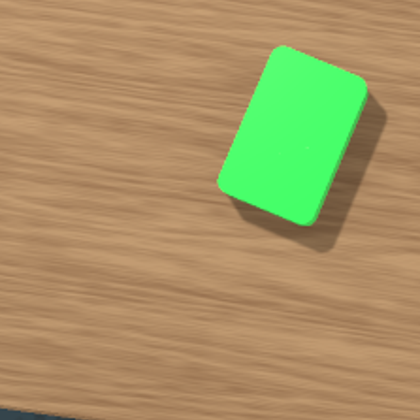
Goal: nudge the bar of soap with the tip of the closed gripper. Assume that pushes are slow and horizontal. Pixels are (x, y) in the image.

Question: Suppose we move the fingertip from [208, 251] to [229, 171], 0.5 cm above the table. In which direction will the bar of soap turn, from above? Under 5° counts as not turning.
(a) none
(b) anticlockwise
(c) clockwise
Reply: c

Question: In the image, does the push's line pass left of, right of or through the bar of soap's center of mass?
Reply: Left of it

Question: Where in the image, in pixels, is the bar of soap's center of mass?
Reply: [294, 137]

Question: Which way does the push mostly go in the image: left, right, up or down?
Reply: up
